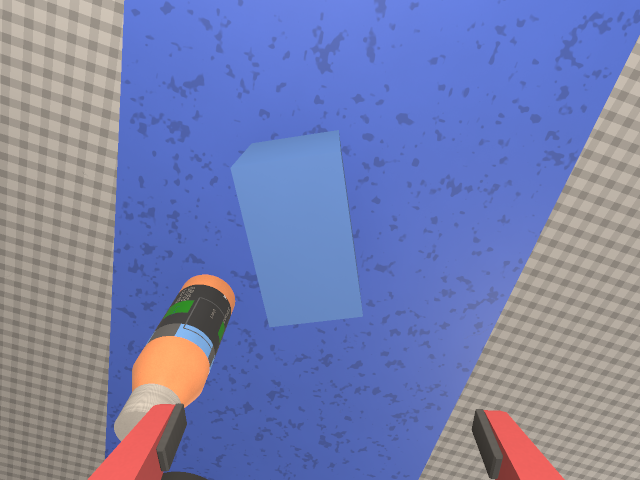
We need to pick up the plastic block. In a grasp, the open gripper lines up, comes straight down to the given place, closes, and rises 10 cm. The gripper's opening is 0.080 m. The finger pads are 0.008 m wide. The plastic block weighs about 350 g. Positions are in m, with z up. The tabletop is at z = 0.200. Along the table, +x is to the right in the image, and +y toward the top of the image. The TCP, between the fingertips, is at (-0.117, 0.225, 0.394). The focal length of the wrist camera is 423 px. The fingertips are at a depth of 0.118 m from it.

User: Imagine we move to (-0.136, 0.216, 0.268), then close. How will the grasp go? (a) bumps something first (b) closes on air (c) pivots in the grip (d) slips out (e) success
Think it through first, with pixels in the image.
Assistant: Open fingertips: (225, 248) and (368, 249)
Their height above the table: 0.068 m
Way in: clear.
Between the pads: nothing. They close 0.004 m short of it.
Answer: b
